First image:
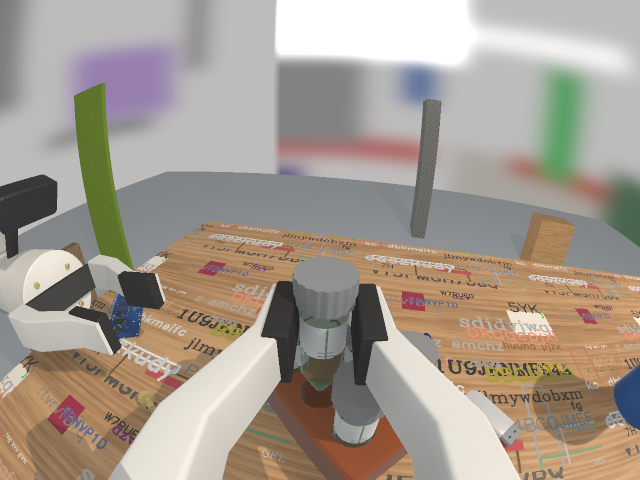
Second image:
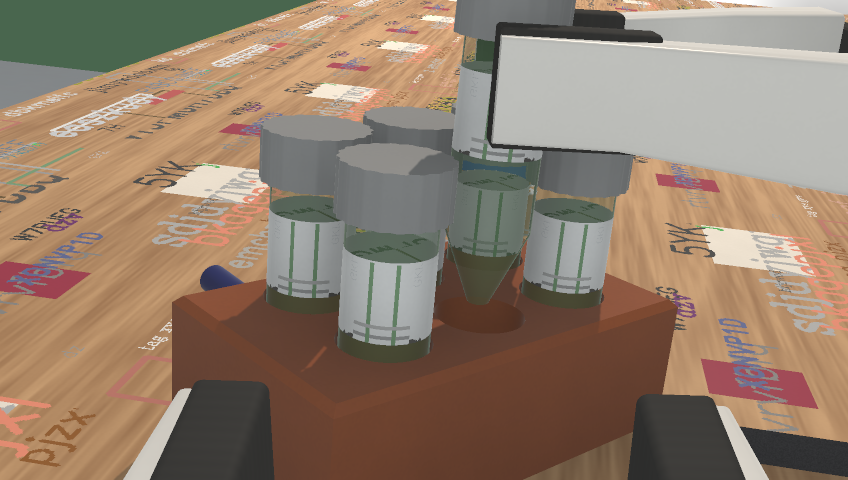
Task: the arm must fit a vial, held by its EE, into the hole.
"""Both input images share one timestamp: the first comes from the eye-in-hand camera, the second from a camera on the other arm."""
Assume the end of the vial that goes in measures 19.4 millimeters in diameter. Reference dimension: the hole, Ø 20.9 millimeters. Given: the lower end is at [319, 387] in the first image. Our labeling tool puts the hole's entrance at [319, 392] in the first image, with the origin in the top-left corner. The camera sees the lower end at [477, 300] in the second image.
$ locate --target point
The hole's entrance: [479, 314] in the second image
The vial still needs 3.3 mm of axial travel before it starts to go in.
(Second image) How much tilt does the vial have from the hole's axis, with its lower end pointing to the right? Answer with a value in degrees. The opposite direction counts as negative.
-1.0
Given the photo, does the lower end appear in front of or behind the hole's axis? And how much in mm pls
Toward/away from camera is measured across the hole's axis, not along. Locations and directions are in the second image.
In front, 0.2 mm
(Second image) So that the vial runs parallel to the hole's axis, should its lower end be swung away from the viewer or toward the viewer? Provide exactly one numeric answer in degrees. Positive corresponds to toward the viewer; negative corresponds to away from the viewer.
-0.8
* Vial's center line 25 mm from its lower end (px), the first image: [321, 356]
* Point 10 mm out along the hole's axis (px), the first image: [320, 381]
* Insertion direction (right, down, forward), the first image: [-0.02, 0.91, 0.42]
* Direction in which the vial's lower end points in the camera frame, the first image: [-0.03, 0.90, 0.44]
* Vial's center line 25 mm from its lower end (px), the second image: [491, 194]
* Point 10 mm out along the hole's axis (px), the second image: [484, 273]
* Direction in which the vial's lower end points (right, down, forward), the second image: [-0.10, 0.94, 0.31]
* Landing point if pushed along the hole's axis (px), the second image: [476, 314]
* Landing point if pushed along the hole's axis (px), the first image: [319, 390]
